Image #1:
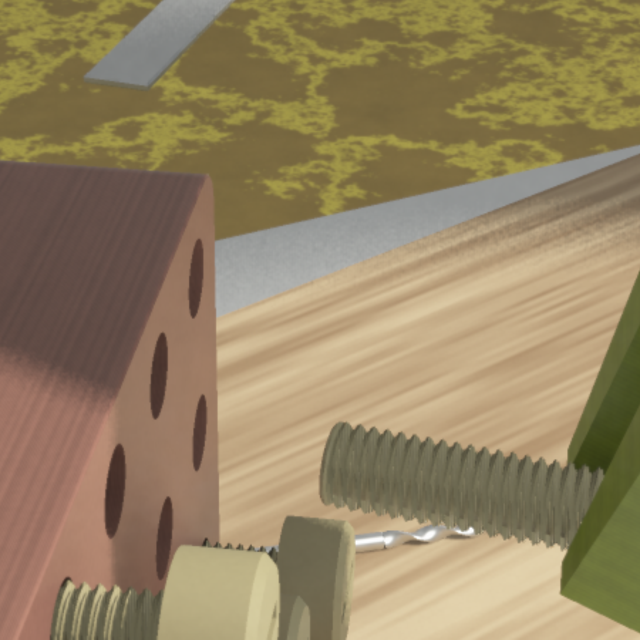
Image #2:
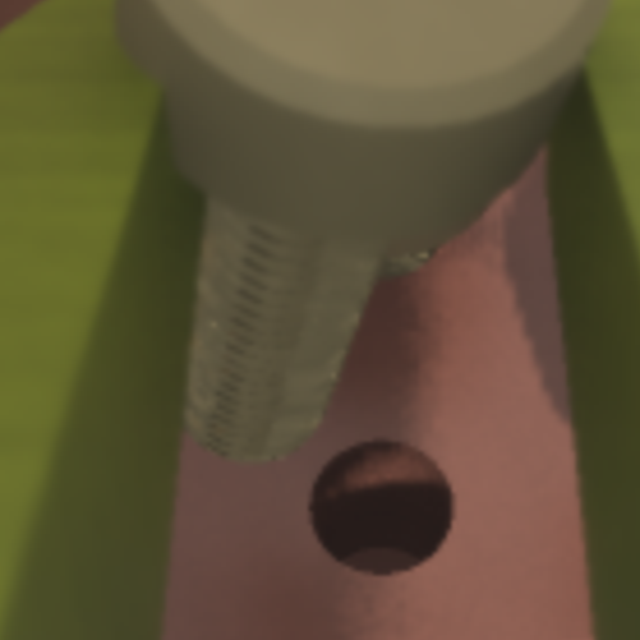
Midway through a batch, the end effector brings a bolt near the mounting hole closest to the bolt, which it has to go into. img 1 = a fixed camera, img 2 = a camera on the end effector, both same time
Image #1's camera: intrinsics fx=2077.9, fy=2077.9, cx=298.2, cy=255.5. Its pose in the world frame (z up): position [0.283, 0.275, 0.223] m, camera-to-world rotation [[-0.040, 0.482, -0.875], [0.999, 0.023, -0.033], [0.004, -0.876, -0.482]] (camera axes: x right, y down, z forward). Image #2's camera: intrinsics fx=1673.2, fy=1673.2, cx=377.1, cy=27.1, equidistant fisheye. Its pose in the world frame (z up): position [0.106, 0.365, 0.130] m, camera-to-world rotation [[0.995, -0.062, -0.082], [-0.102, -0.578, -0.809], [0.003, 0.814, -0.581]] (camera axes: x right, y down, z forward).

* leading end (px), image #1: x=331, y=462
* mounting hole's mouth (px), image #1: x=115, y=491
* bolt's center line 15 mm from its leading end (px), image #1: x=460, y=486
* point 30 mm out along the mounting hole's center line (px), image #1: x=384, y=514
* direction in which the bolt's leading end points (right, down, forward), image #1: [-0.95, -0.15, 0.27]
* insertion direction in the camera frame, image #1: [-0.99, -0.07, 0.12]
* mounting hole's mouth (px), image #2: x=381, y=506
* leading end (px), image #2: x=248, y=391
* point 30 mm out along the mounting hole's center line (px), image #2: x=382, y=335
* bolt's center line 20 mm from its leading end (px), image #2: x=288, y=239
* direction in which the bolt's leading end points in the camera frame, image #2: [-0.17, 0.57, 0.80]
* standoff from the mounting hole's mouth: 2.31 cm
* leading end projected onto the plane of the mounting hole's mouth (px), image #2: x=269, y=513
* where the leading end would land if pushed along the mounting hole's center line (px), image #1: x=130, y=445

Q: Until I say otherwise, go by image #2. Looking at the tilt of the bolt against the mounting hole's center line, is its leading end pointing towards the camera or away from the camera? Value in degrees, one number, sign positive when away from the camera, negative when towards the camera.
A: 1

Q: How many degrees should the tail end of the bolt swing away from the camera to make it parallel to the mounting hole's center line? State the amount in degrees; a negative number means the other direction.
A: 1

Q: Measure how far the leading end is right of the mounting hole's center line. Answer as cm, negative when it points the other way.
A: -0.82

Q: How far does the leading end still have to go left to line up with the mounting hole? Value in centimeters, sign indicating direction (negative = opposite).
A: -0.82

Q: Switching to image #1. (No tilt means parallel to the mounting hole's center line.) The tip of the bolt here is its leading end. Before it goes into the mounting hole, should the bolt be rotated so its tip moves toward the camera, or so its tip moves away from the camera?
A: It should be rotated so its tip moves toward the camera.

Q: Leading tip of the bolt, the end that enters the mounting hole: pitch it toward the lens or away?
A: Toward the lens
